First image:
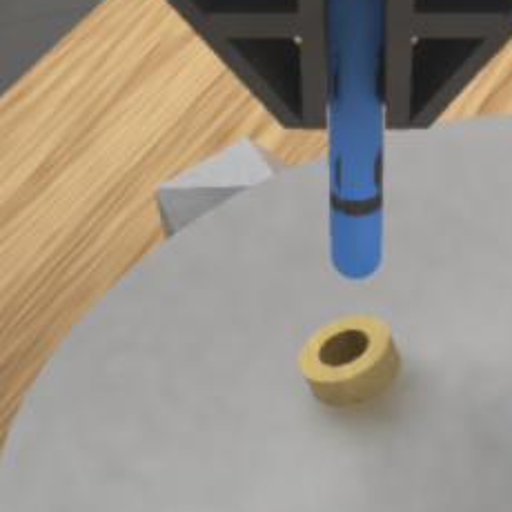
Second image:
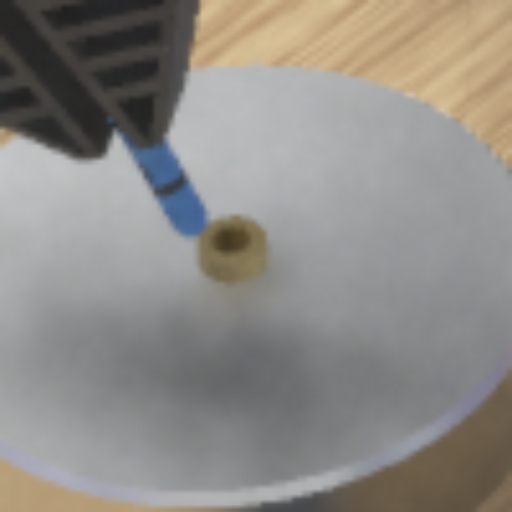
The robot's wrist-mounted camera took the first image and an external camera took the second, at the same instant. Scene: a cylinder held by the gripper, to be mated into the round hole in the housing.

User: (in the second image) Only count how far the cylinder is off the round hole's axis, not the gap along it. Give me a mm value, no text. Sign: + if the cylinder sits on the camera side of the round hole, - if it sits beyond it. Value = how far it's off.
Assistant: 3.3
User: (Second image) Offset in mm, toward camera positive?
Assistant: 3.3 mm
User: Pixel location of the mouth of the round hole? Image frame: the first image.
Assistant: (343, 347)
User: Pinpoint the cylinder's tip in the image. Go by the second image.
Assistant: (197, 232)
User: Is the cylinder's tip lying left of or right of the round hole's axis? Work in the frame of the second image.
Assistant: Left
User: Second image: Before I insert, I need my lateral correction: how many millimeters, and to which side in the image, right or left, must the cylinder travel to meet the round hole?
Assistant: 4.4 mm, right
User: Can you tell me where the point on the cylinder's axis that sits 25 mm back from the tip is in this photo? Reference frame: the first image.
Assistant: (356, 43)
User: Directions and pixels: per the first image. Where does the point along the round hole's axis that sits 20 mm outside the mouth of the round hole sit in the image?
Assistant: (267, 188)
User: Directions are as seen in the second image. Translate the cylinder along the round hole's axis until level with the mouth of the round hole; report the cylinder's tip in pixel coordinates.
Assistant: (201, 260)
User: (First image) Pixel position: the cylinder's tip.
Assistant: (356, 273)
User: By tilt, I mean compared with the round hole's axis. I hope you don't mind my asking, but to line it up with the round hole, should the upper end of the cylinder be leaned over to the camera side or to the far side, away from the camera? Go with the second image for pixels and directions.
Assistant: Camera side
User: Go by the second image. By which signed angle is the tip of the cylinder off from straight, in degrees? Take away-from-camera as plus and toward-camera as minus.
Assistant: -6.7°
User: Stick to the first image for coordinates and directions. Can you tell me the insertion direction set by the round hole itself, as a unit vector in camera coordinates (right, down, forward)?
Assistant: [0.34, 0.69, 0.64]
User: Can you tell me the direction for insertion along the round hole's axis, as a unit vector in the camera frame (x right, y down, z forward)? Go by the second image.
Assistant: [0.08, 0.62, 0.78]
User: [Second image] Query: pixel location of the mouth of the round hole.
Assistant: (231, 240)
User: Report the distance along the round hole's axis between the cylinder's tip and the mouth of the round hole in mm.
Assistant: 5.1 mm
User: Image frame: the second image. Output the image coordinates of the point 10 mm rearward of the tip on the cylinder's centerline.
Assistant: (165, 176)
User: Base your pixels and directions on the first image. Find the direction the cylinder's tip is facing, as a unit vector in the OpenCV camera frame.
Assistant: [0.00, 0.73, 0.68]
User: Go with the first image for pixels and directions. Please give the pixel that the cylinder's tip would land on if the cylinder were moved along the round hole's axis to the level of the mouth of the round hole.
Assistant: (373, 311)
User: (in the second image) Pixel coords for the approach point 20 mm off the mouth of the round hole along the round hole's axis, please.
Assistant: (217, 126)
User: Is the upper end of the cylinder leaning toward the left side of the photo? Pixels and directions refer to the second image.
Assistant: Yes
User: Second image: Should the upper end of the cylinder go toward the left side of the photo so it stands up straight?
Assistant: No
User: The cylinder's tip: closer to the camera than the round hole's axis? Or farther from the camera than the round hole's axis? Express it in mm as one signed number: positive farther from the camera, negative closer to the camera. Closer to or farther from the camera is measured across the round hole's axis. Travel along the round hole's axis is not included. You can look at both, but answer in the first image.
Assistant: 3.5
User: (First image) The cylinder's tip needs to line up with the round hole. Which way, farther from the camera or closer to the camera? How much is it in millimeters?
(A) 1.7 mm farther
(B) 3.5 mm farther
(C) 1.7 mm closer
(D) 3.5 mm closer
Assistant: D
